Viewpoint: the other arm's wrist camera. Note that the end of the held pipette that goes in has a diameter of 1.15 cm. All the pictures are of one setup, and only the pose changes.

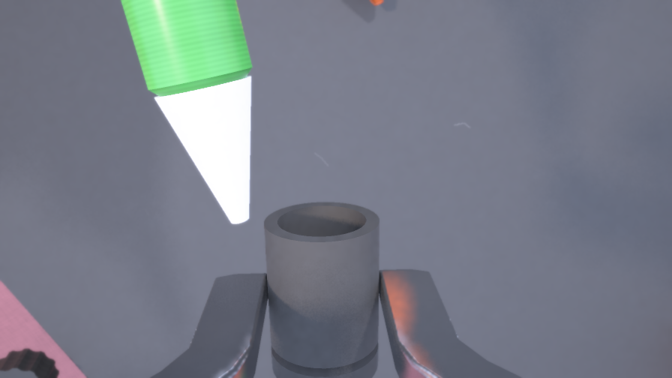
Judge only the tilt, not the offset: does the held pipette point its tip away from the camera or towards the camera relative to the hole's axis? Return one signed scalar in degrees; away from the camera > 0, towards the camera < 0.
-1
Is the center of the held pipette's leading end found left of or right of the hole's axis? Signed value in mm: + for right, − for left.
-10.8
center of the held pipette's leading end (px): (240, 219)
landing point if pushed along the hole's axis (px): (241, 234)

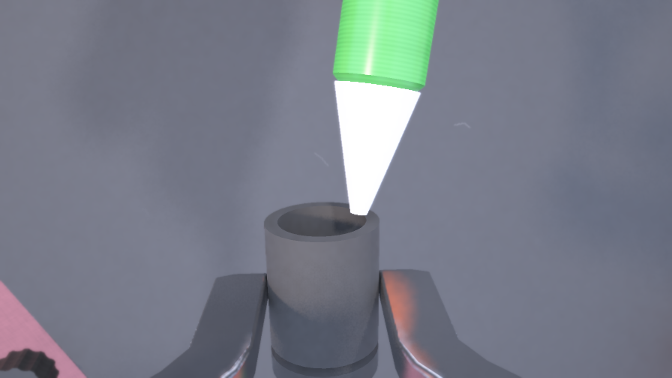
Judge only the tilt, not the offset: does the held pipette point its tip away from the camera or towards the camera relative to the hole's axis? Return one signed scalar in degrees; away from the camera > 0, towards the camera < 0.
-9
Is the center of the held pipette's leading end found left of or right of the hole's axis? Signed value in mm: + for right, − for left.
5.1
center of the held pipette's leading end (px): (358, 213)
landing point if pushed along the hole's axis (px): (358, 219)
